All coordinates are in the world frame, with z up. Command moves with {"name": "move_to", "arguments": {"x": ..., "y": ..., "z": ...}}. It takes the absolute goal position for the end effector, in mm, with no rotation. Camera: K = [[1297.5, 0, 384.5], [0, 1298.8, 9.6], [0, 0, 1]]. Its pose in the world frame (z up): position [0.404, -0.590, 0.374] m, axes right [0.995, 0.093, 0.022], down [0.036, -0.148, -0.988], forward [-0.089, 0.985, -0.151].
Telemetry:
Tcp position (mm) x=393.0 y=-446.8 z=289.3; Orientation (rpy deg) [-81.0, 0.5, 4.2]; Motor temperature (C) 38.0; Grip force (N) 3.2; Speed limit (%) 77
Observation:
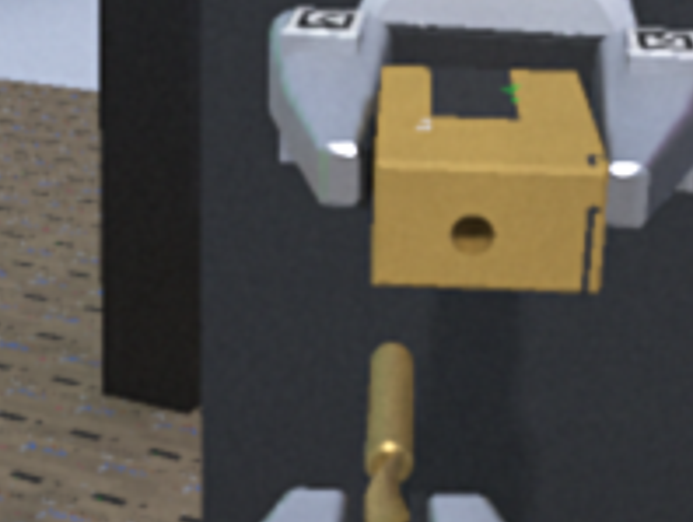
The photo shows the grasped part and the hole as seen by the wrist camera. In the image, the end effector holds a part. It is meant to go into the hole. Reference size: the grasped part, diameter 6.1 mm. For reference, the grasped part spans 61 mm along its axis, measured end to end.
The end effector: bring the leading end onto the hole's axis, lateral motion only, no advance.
{"name": "move_to", "arguments": {"x": 406.3, "y": -446.4, "z": 293.1}}
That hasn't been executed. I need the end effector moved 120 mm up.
{"name": "move_to", "arguments": {"x": 393.0, "y": -446.8, "z": 409.3}}
